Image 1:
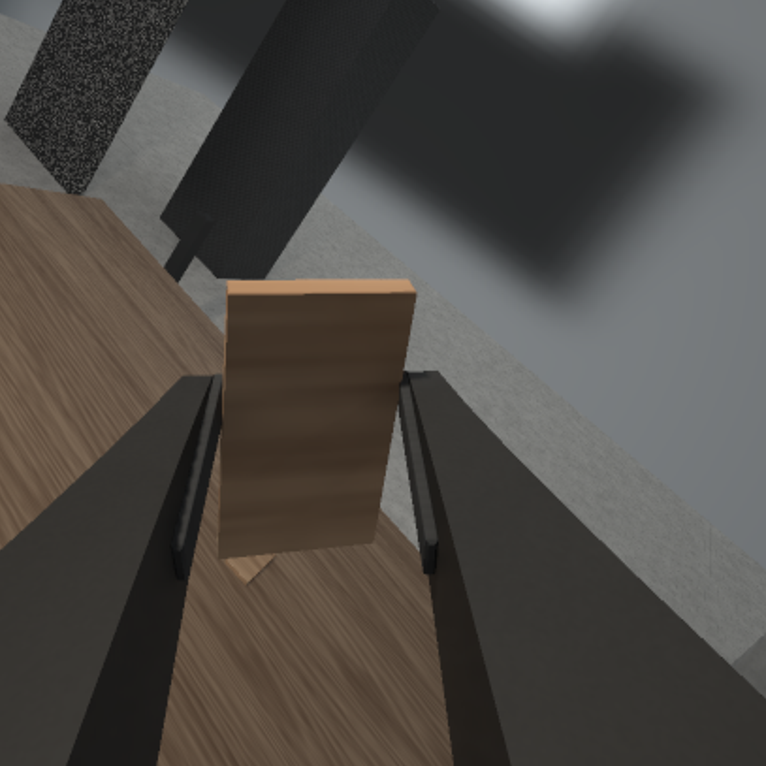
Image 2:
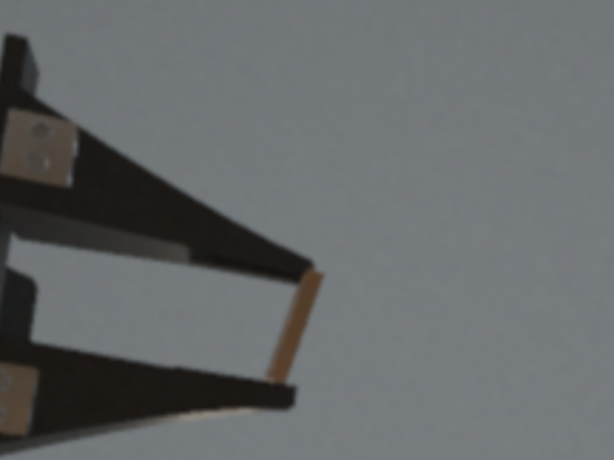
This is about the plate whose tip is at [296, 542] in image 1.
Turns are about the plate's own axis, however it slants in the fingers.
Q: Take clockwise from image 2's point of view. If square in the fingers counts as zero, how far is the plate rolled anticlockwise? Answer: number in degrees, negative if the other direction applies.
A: -11
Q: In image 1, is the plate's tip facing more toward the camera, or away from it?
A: Away
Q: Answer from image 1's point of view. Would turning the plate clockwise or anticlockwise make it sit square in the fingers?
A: Clockwise
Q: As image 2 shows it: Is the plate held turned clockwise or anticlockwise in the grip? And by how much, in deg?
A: Clockwise, 11°
